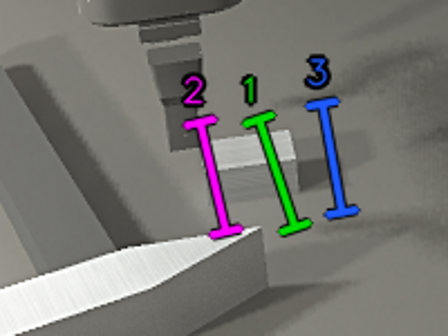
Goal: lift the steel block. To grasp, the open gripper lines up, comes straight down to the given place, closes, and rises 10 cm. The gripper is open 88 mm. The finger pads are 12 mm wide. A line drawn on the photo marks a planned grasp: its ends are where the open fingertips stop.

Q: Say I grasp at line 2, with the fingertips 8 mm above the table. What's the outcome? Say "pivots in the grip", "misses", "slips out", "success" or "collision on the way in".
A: success
